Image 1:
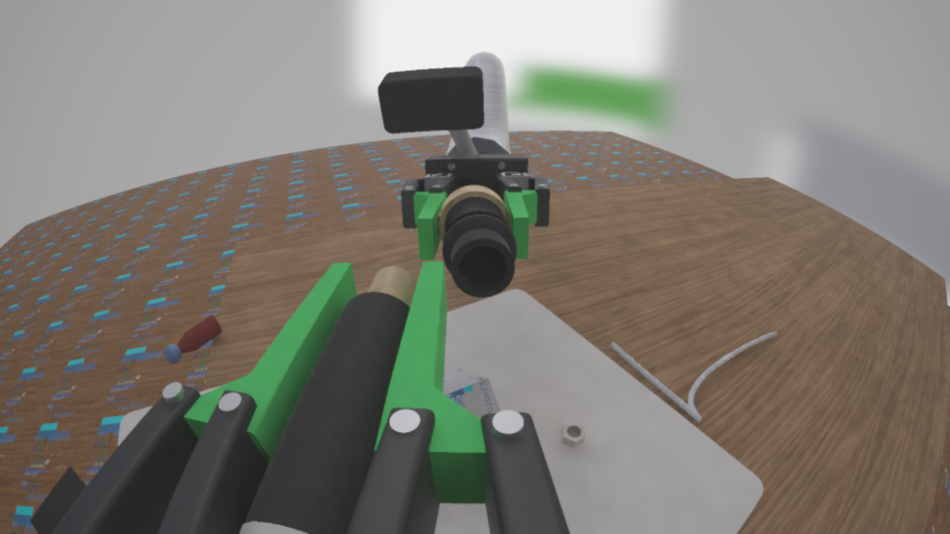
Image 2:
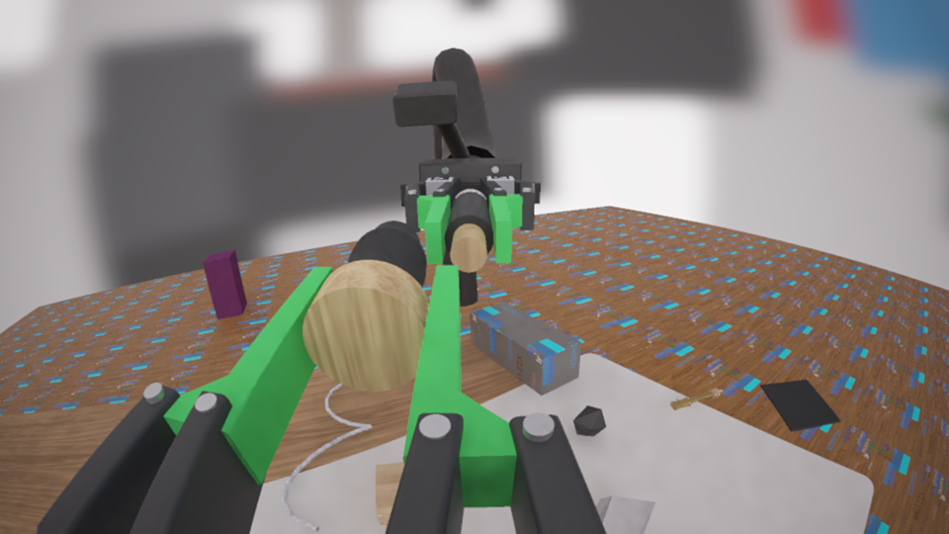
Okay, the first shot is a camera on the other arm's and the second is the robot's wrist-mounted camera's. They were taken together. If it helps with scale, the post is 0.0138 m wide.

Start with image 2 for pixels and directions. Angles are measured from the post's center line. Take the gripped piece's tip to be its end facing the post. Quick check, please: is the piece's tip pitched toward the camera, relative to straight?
Yes
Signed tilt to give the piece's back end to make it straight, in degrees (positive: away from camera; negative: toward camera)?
-3°
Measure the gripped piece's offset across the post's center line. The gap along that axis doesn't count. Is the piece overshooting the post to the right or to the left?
left
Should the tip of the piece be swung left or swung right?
It should be swung right.
